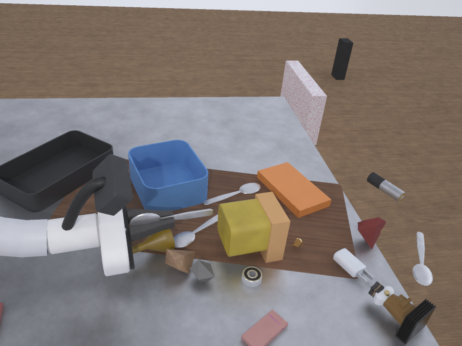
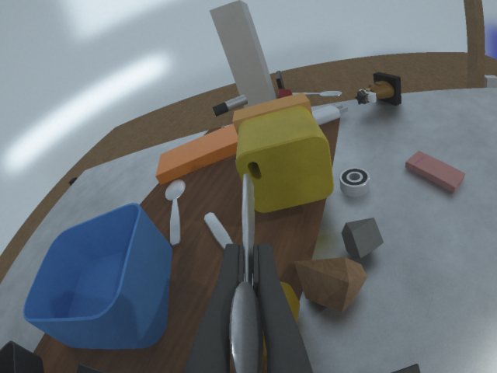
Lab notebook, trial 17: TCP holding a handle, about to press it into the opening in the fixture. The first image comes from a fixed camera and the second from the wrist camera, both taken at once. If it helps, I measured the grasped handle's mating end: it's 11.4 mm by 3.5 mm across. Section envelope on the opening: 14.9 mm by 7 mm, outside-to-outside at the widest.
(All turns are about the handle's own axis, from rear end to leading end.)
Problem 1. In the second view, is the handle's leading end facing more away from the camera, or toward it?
away

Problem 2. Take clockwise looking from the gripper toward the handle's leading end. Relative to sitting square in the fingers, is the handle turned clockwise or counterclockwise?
counterclockwise
